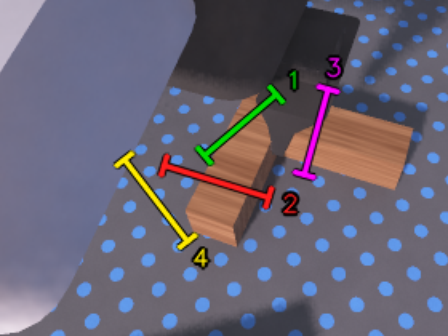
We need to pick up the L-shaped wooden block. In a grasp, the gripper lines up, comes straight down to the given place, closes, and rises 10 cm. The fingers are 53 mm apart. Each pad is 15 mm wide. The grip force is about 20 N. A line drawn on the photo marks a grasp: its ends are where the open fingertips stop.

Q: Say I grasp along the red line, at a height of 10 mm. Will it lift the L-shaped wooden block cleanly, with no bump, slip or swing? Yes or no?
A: Yes
